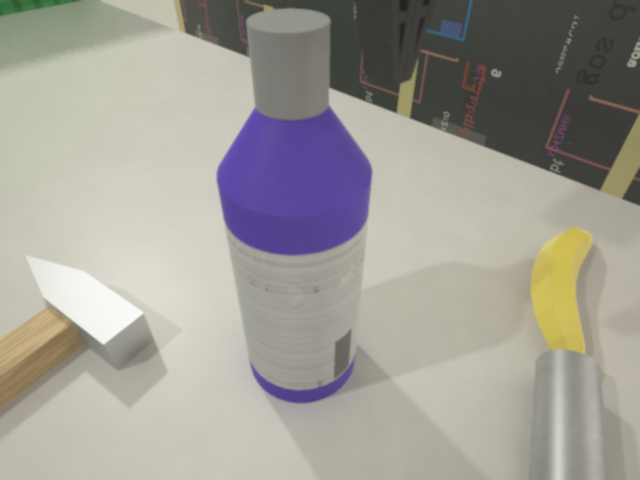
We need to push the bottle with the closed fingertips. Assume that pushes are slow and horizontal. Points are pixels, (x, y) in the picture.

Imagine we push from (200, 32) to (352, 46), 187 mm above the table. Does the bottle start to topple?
Yes.
